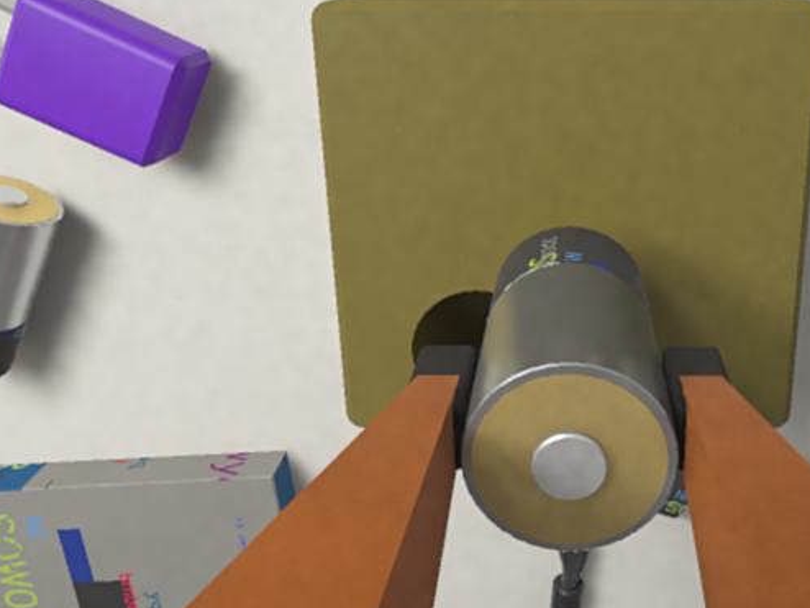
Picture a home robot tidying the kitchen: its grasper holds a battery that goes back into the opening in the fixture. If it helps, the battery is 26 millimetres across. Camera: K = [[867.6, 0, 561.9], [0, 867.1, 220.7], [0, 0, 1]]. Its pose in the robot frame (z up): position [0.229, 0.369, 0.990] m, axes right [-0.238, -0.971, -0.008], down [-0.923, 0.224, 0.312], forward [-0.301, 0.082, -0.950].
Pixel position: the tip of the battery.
(569, 296)
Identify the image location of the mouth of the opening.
(478, 352)
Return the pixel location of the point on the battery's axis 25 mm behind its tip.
(569, 364)
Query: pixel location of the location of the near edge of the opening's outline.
(485, 290)
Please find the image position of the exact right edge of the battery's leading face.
(643, 305)
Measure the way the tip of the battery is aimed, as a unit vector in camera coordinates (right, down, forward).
[0.01, -0.31, 0.95]
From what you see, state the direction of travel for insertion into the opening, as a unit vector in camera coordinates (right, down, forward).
[0.01, -0.31, 0.95]
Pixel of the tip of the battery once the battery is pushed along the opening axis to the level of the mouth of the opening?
(569, 260)
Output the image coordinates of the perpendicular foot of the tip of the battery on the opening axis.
(468, 396)
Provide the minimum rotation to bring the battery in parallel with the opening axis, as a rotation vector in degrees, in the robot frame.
[0, 0, 0]
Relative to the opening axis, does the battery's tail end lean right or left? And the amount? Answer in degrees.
0°
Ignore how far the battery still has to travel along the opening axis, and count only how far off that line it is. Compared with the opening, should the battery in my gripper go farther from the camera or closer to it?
It should go farther from the camera.
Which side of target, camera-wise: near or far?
Near.
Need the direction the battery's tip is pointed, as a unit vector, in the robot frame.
[0.00, 0.00, -1.00]
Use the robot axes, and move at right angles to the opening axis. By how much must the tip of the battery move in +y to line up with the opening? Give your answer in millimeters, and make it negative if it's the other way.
+22
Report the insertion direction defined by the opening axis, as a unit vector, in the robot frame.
[0.00, 0.00, -1.00]
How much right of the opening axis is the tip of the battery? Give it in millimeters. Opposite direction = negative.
+15
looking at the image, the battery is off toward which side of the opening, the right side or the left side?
the right side
